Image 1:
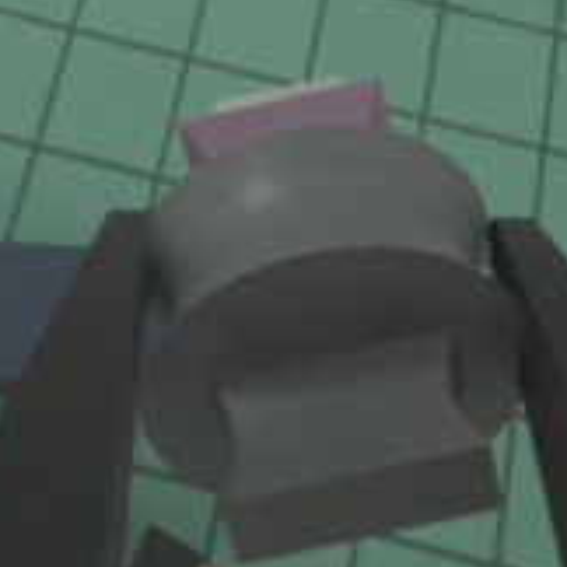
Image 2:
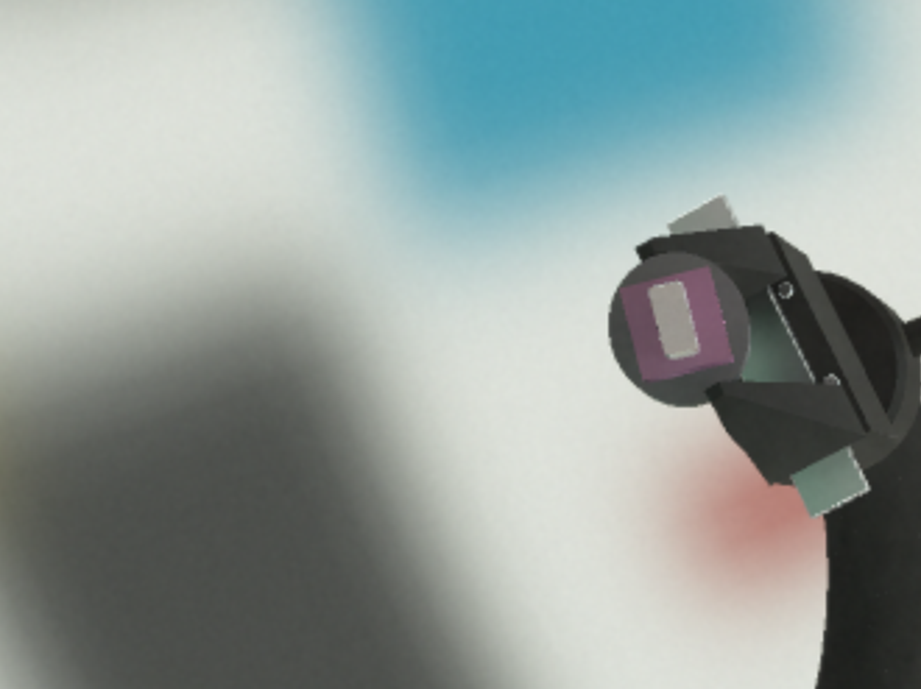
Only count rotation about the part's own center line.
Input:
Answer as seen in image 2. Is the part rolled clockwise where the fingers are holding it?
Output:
Yes

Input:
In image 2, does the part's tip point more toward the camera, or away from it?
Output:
Toward
